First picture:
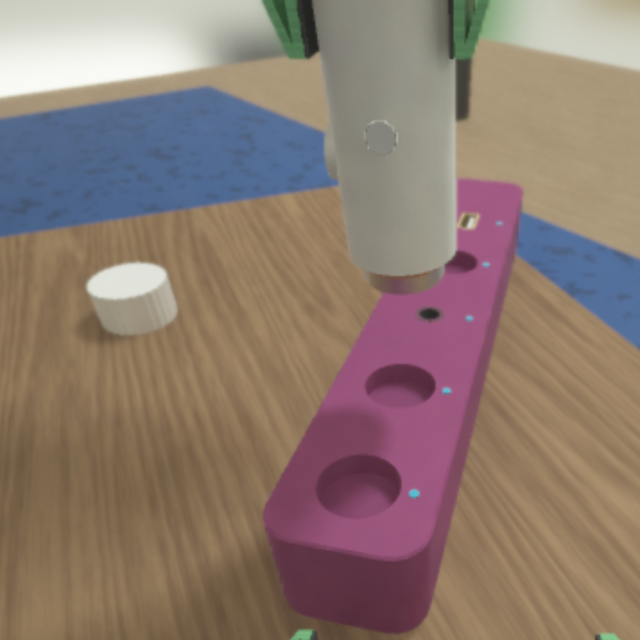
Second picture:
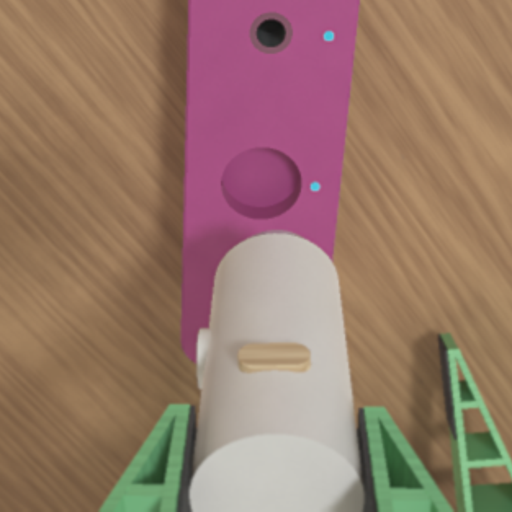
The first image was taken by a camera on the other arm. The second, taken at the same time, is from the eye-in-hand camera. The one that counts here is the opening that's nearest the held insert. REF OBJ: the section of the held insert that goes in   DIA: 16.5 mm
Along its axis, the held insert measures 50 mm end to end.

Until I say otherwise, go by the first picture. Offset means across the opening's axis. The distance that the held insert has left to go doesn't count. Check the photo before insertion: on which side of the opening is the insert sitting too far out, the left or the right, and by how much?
The right, 1 mm
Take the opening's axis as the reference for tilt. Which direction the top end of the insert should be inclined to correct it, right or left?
It should be inclined to the right.
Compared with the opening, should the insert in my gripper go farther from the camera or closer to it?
It should go farther from the camera.
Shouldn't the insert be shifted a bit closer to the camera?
No
